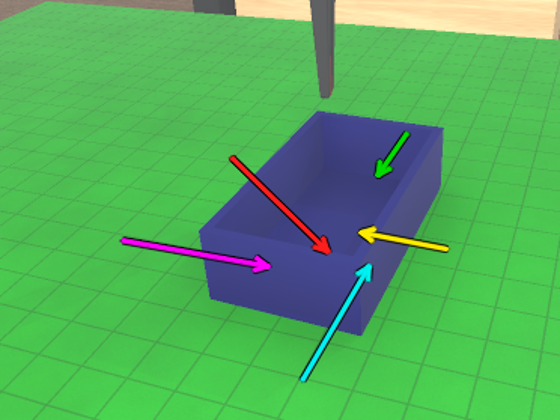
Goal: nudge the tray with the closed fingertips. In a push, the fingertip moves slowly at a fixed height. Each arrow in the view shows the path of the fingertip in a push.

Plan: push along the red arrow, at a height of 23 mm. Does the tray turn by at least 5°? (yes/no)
yes
